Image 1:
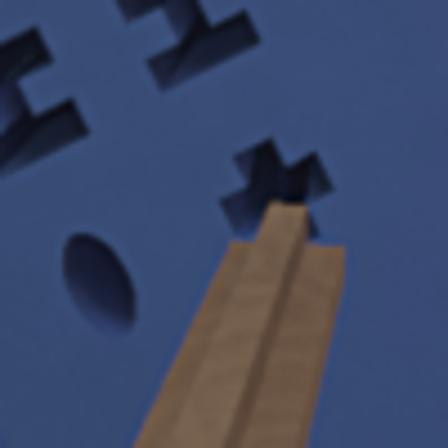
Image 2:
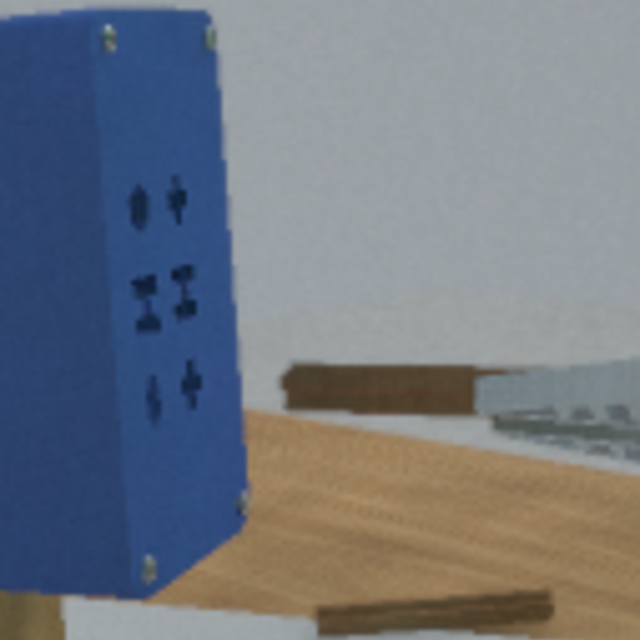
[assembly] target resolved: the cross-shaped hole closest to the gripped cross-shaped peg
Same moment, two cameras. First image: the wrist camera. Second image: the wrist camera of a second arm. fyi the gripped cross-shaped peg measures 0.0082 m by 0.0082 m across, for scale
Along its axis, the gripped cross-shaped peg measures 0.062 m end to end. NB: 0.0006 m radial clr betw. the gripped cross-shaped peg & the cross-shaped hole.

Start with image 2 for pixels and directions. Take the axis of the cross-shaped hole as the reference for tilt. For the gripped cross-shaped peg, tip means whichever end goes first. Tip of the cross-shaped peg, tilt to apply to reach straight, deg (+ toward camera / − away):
5°
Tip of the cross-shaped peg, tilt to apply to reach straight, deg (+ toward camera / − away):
5°
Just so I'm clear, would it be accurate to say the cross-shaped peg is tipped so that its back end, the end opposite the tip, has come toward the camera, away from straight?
Yes
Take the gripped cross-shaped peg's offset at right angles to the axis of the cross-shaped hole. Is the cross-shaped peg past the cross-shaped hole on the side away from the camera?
Yes
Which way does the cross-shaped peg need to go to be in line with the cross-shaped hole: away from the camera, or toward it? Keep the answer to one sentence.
It needs to go toward the camera.
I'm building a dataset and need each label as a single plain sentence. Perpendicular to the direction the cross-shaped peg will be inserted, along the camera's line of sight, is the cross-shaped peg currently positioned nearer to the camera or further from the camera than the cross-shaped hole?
It is positioned further from the camera.
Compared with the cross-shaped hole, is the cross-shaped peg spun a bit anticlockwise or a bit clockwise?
clockwise
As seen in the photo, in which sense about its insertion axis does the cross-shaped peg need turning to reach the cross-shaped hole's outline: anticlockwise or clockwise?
anticlockwise
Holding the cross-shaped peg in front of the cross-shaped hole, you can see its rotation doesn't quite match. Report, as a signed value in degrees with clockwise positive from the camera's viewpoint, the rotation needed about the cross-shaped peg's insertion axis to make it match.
-28 degrees
